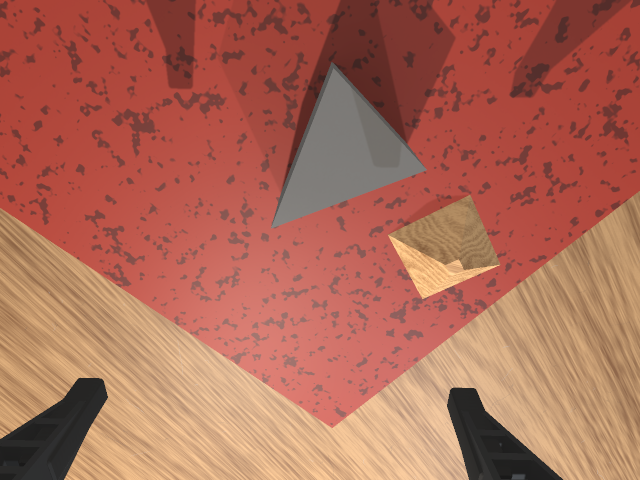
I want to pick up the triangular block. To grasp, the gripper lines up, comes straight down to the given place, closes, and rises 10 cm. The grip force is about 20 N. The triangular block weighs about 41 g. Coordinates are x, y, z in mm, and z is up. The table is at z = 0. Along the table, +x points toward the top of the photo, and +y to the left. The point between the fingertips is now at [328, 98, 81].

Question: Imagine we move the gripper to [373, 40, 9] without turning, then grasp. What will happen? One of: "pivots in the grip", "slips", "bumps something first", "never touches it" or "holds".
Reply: bumps something first
